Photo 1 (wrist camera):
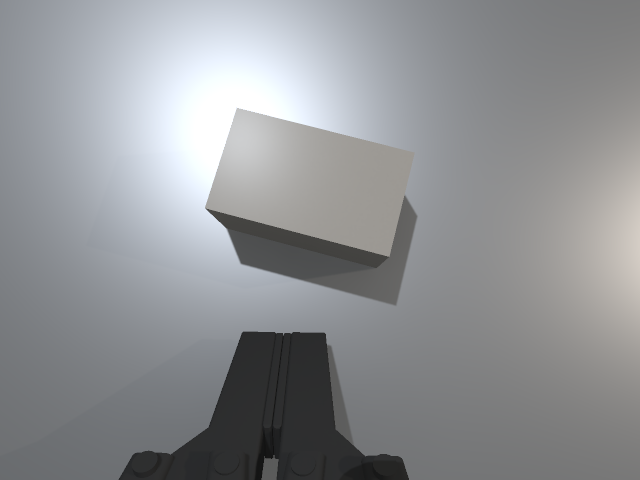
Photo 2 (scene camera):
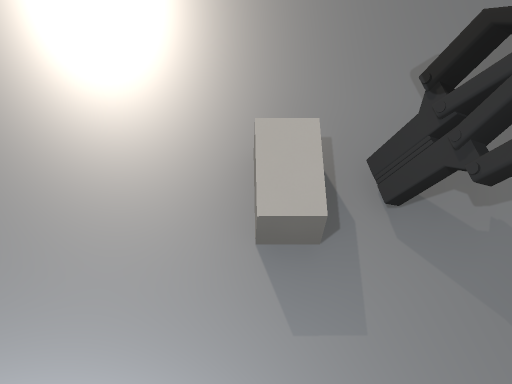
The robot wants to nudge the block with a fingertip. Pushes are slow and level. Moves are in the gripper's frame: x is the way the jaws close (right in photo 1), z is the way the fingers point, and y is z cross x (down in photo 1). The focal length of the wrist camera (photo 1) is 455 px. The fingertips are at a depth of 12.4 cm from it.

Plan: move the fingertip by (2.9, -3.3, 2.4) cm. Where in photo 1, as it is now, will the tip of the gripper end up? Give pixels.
(388, 203)

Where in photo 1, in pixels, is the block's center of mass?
(311, 193)

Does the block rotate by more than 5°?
Yes.
